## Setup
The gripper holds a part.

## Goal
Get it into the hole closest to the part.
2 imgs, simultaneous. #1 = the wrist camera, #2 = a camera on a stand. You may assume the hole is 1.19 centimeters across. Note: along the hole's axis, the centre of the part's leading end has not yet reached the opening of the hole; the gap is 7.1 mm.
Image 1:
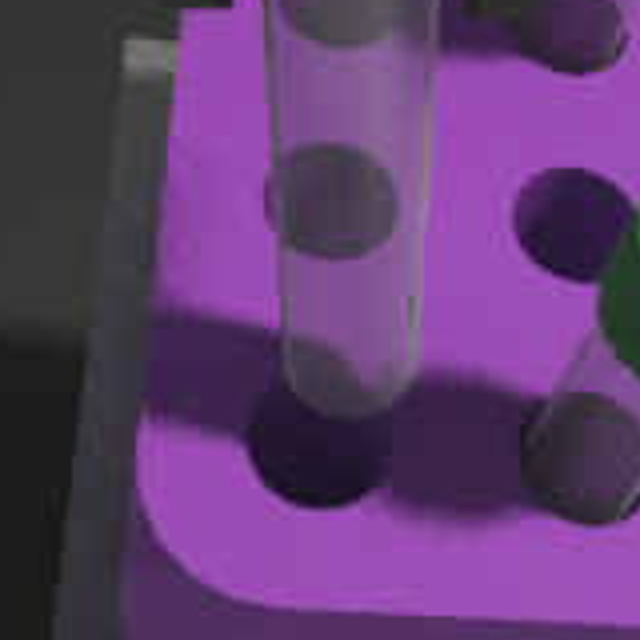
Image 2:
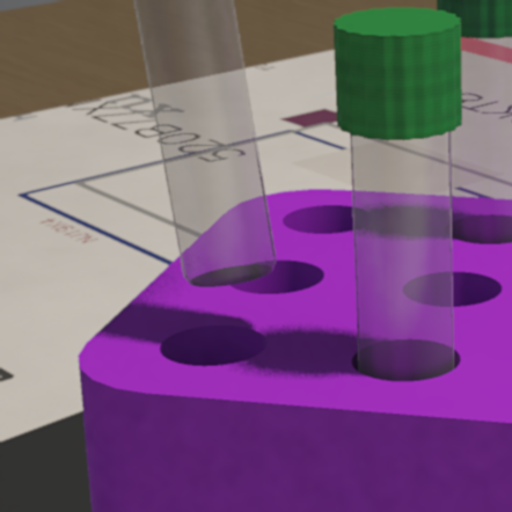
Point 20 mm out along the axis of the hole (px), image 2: (202, 172)
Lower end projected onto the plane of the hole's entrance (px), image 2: (235, 334)
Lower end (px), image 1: (350, 363)
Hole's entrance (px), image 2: (213, 345)
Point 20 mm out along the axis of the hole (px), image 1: (357, 330)
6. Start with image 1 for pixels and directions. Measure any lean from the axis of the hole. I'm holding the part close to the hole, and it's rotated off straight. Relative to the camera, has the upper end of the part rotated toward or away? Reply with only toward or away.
away
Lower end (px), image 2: (231, 275)
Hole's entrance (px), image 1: (320, 438)
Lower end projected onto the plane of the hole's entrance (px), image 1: (338, 400)
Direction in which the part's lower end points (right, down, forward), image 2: [0.13, 0.96, 0.24]
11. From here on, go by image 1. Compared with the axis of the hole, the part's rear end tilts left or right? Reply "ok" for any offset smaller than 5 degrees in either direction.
Left
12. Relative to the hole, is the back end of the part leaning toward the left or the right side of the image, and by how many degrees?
Toward the left side, 9 degrees
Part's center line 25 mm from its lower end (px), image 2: (192, 52)
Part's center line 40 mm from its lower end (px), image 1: (350, 26)
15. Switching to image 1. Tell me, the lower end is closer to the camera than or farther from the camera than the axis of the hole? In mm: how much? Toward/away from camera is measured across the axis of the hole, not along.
Farther, 3.7 mm
